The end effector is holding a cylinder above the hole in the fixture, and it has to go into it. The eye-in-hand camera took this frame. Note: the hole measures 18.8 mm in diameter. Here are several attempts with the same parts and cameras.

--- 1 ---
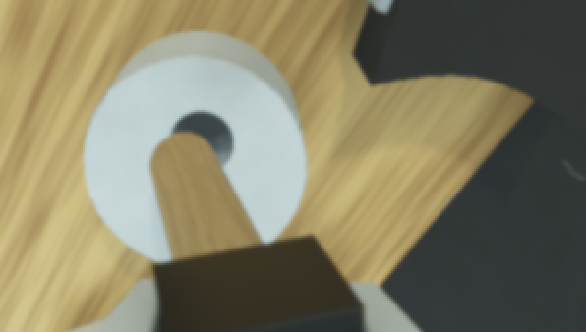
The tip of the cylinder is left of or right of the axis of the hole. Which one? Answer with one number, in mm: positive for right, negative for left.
-3.8

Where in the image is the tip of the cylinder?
[183, 166]

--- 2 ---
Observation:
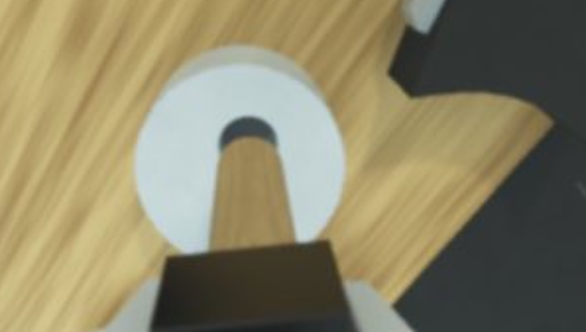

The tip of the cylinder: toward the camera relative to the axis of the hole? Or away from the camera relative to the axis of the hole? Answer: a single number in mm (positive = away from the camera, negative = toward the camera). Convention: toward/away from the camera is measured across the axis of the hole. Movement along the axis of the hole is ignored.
-2.1

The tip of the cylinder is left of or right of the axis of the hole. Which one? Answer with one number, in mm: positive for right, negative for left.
0.2

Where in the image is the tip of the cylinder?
[249, 170]

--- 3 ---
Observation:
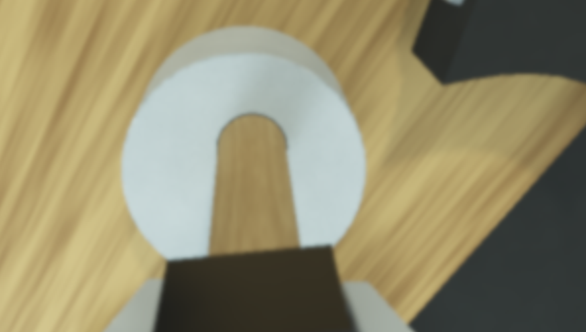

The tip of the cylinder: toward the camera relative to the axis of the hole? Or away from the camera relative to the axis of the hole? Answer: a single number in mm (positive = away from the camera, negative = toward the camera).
0.0

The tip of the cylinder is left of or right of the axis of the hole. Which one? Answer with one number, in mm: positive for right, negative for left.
0.0

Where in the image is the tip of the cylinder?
[251, 148]

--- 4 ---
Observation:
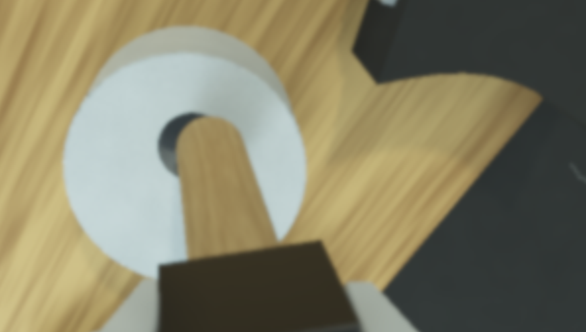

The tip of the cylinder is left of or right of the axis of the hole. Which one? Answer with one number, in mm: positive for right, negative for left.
4.7

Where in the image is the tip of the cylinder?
[210, 150]

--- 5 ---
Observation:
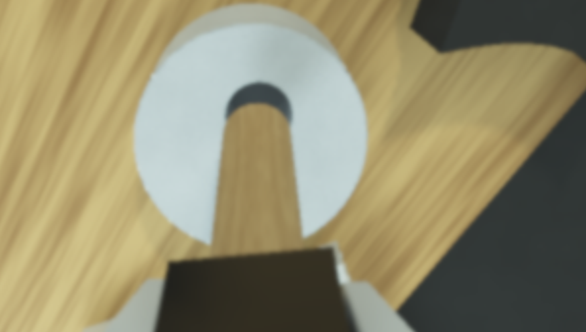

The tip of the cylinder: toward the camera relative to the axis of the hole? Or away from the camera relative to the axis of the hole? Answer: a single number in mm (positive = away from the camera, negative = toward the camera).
1.5

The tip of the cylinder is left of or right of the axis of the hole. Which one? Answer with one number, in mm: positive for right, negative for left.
-0.9

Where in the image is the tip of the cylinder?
[256, 137]

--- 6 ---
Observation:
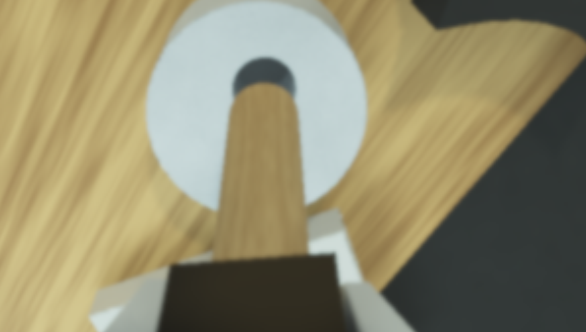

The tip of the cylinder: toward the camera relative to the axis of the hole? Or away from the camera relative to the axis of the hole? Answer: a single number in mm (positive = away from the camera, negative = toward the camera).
-1.7

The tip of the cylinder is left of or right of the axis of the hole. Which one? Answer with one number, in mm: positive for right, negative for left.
-0.4

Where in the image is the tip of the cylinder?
[263, 117]

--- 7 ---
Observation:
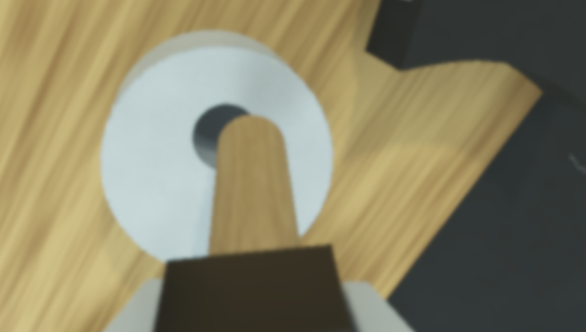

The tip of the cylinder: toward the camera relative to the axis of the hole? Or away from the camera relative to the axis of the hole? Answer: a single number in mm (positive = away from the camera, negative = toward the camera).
2.0

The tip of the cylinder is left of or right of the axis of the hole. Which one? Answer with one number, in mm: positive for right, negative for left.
5.6

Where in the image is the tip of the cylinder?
[251, 148]
